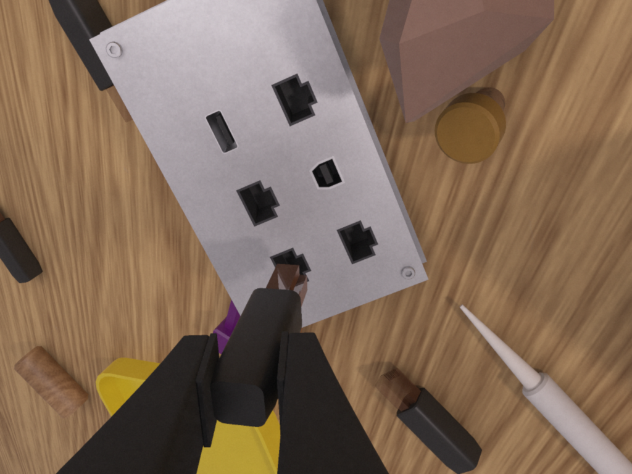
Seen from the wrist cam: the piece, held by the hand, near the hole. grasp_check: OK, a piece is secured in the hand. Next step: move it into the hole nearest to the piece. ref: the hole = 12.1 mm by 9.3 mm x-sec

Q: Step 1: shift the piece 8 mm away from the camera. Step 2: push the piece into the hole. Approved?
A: Not yet. Swing the piece's back end 9.6° right and 6.6° toward the camera, pivoting on its tip. Roll it 21.9° counterclockwise, as seen from its back end. Then make that move, and slide it straight in.
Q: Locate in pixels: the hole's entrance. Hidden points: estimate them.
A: (289,269)
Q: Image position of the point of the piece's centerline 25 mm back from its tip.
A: (268,330)
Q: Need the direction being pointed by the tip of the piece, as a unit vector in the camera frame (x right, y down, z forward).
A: [0.18, -0.45, 0.87]
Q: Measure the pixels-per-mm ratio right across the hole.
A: 2.9
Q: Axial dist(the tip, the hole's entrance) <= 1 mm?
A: No
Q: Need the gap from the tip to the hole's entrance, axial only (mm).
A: 25
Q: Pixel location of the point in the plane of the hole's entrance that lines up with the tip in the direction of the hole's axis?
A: (292,248)
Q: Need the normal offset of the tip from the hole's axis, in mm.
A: 8
